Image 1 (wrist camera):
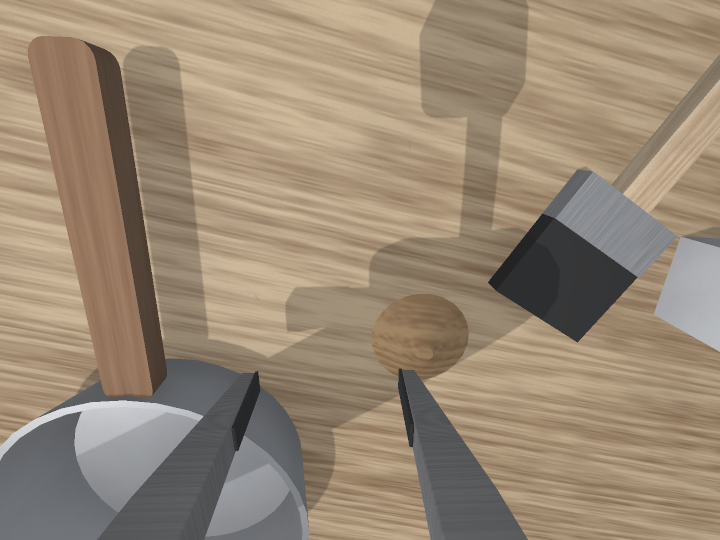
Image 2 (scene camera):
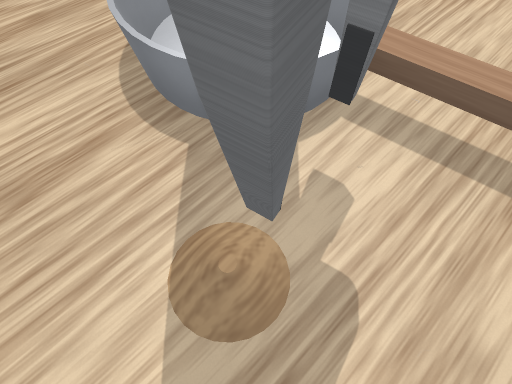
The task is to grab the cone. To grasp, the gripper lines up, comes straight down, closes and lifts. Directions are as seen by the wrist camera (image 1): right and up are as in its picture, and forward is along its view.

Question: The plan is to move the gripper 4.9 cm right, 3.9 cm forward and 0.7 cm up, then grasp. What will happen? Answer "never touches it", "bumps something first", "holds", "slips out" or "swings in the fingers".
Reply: slips out

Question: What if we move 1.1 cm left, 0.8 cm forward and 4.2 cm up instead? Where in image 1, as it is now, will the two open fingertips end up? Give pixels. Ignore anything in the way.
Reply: (240, 284) and (372, 283)

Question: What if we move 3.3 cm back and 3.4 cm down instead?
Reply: (234, 504) and (407, 499)
